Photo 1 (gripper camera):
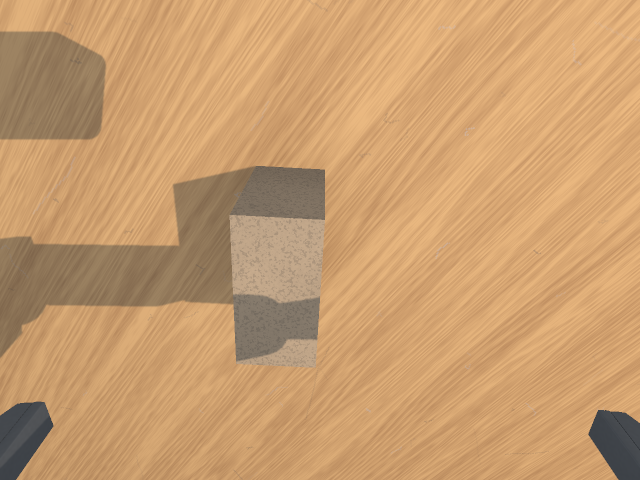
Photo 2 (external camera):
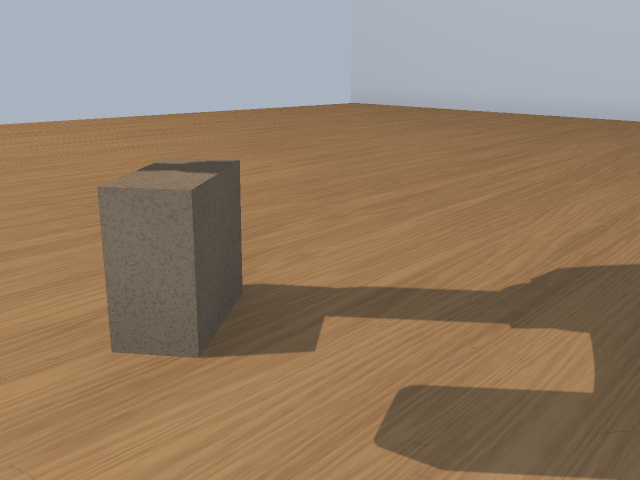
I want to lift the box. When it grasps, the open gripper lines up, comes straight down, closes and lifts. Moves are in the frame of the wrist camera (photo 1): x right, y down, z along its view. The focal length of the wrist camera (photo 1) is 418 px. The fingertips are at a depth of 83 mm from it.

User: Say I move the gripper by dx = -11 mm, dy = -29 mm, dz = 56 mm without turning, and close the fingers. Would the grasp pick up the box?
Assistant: Yes.

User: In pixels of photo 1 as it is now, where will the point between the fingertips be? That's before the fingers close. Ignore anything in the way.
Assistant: (286, 257)

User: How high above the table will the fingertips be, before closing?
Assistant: 52 mm

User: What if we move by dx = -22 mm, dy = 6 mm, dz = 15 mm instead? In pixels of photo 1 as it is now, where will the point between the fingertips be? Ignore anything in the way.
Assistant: (227, 415)

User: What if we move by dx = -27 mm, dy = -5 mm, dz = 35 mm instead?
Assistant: (224, 346)

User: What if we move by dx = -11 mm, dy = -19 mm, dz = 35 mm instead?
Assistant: (281, 299)
